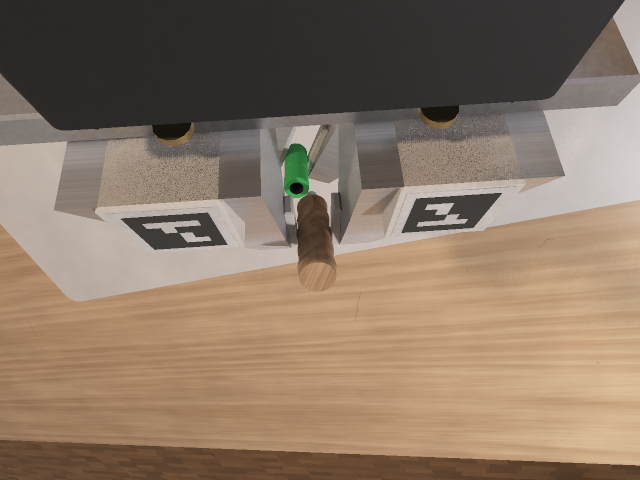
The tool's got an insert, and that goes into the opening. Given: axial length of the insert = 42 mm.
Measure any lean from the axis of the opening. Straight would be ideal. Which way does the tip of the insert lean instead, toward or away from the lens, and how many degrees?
Away from the lens, 8°
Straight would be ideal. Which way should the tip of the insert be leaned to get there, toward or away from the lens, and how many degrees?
Toward the lens, 8°
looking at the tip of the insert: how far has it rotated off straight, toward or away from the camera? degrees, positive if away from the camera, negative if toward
+8°
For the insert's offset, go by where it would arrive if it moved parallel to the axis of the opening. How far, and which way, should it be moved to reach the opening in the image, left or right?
5 mm left
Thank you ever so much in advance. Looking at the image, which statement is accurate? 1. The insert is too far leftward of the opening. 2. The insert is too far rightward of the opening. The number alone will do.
2
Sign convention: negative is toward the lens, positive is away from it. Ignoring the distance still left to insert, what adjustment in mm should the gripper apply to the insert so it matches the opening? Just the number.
-2
